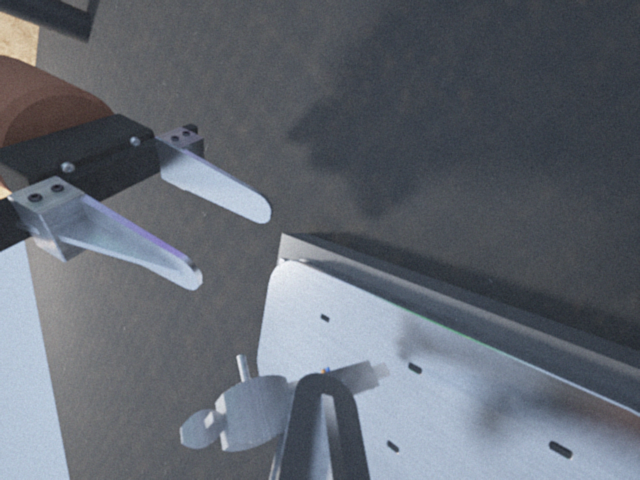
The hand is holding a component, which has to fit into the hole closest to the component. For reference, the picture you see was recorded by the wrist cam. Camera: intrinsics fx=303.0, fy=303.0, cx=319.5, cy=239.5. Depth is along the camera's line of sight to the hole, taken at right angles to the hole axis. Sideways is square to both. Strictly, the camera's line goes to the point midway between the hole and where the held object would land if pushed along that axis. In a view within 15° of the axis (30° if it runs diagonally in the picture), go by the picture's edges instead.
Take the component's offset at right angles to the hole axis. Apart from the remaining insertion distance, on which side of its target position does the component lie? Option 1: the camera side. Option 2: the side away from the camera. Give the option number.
2
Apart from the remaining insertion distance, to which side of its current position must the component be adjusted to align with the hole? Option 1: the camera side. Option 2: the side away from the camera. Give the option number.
1
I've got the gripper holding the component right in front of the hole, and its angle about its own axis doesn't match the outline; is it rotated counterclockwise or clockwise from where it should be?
It's rotated 35° clockwise from where it should be.
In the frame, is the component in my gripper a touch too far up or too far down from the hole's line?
up
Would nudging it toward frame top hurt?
Yes
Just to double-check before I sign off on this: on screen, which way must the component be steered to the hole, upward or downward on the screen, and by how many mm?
Downward, 5.8 mm
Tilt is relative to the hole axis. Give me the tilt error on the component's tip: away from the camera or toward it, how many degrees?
Toward the camera, 9°
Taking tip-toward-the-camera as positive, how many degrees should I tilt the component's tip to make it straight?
-9 degrees
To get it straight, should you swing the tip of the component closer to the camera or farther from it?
farther
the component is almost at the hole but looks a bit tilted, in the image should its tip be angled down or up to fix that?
its tip should be angled up.
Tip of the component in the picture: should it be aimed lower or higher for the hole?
higher
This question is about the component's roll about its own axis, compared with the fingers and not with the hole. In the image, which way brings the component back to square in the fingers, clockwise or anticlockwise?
anticlockwise
